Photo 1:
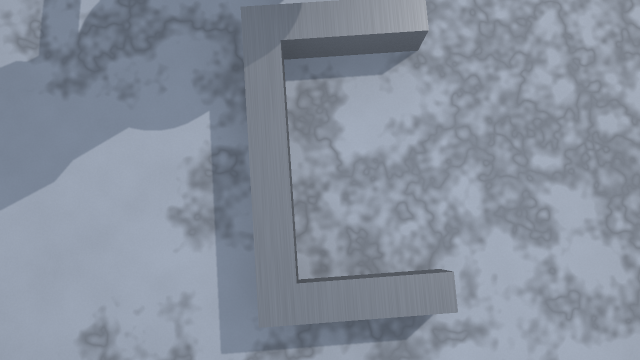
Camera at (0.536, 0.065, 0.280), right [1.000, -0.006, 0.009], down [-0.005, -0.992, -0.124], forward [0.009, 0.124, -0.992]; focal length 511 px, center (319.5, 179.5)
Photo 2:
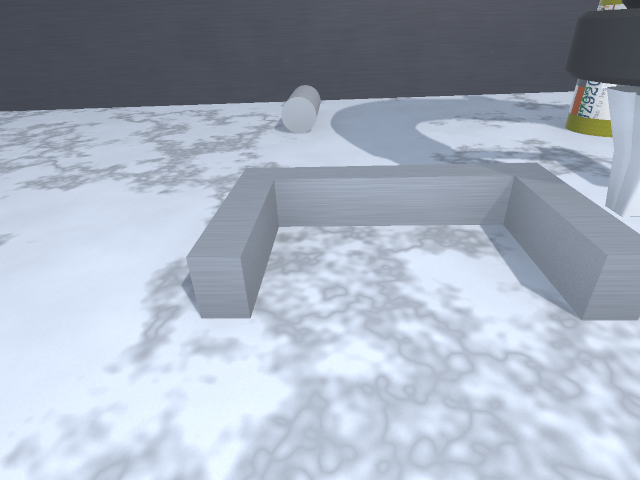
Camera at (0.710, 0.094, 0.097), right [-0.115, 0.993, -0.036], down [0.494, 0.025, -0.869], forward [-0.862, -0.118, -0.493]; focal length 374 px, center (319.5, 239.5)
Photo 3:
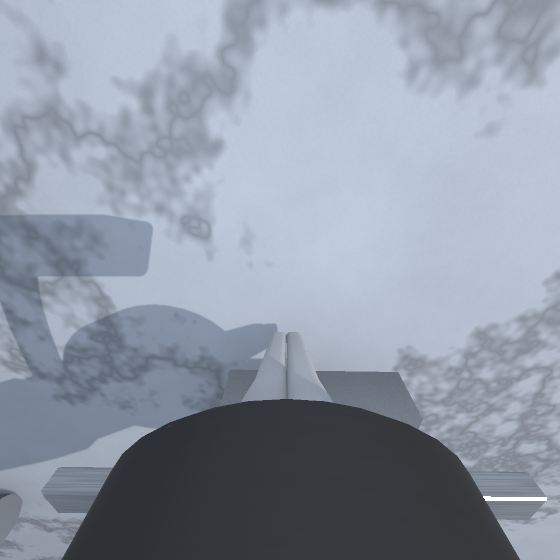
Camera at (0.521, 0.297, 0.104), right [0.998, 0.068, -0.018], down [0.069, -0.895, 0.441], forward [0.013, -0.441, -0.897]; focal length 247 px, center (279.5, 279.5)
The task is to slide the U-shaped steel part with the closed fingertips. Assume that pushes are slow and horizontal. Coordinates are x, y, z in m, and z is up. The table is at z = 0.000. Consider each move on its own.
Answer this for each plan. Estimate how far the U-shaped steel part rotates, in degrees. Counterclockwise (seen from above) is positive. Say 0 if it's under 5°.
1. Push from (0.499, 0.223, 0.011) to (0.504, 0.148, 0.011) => 7
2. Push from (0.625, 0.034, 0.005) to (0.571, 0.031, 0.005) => -16
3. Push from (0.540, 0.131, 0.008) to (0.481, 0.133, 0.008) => 17
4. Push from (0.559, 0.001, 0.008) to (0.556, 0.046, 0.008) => 0
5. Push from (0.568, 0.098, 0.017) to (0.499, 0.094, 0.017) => -8
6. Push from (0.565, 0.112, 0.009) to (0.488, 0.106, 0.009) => 0
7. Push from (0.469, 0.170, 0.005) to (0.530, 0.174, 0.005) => -18
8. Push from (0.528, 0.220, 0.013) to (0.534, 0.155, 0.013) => 0
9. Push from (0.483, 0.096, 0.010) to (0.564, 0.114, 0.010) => 0
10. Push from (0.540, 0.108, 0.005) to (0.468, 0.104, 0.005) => 0
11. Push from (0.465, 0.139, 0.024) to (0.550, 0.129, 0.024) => -22
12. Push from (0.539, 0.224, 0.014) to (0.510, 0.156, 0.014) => 10
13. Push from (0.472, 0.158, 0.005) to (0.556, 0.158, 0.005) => -30
